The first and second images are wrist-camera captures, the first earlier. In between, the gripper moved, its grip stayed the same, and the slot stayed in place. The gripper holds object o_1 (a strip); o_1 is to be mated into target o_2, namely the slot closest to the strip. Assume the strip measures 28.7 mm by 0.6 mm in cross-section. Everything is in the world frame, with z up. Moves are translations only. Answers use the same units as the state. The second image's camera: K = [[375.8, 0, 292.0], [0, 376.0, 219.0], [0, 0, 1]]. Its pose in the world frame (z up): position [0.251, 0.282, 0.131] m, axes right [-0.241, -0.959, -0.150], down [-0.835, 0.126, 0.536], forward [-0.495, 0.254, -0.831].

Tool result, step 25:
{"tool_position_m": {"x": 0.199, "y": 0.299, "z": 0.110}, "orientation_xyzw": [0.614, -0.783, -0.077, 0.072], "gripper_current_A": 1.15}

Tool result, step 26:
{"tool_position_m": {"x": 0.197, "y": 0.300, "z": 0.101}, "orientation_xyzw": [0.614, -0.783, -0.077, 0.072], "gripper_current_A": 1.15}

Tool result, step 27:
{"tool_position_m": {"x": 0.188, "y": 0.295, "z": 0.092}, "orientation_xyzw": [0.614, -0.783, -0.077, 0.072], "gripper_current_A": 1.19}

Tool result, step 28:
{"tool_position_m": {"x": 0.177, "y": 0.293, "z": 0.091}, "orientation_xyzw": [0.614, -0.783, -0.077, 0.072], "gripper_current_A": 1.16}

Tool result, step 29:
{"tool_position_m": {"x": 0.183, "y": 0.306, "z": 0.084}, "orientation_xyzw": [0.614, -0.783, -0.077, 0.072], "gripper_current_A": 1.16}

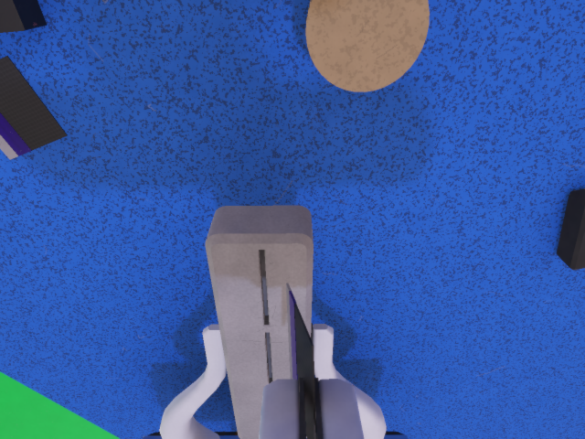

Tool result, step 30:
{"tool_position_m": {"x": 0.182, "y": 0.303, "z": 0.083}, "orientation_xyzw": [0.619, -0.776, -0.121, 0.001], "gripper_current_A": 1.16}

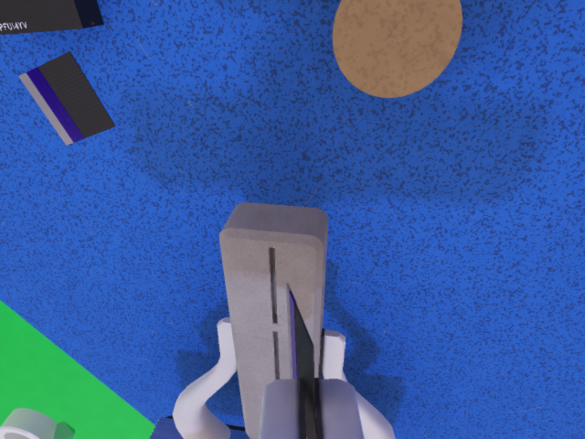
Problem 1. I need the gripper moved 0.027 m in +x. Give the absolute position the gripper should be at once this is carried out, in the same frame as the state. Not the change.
{"x": 0.209, "y": 0.303, "z": 0.083}
